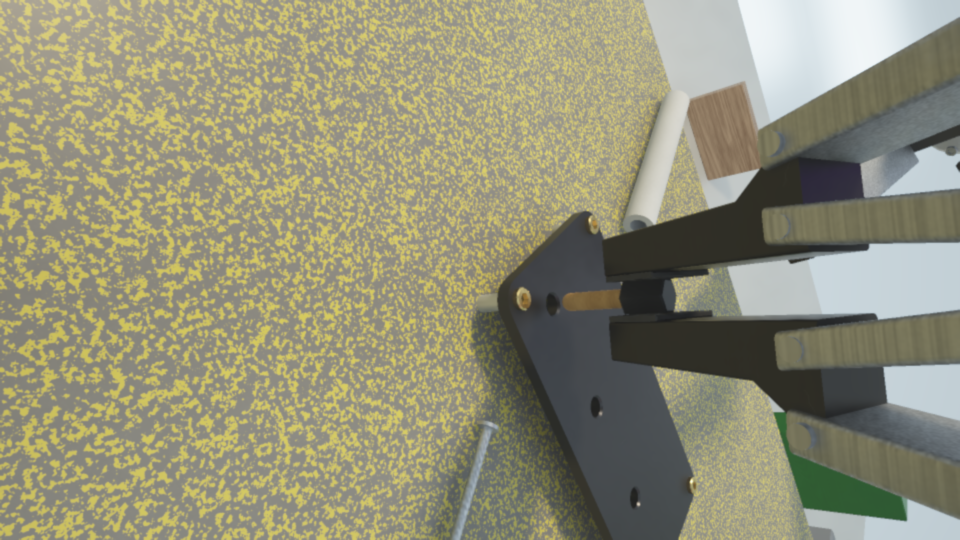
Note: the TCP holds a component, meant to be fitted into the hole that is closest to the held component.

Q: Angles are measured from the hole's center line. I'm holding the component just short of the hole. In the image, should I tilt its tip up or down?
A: Down
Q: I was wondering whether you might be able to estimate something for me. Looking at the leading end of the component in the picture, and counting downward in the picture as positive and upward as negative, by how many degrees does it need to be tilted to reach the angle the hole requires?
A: +2°
